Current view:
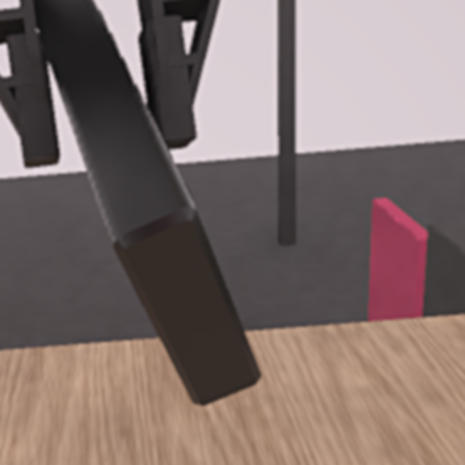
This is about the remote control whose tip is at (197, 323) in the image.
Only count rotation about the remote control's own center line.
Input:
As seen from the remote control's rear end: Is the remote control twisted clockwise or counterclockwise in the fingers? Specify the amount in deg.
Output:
Clockwise, 18.3 degrees

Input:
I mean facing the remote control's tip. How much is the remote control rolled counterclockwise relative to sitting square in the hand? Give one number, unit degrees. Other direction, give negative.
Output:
18.3

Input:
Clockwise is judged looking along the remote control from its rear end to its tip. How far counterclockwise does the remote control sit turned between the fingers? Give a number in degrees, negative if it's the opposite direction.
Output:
-18.3

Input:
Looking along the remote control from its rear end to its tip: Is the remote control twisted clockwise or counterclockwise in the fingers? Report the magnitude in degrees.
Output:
Clockwise, 18.3 degrees
